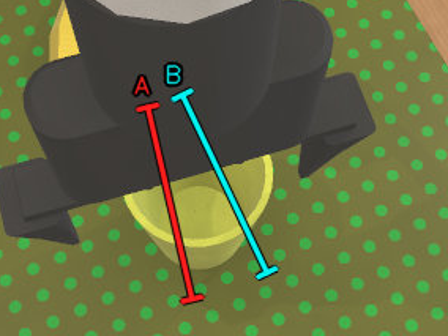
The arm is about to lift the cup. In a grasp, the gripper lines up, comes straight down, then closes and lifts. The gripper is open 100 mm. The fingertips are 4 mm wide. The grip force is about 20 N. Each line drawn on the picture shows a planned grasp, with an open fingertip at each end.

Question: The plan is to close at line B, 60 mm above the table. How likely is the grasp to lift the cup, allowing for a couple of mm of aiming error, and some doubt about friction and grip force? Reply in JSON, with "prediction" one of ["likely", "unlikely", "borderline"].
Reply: {"prediction": "likely"}
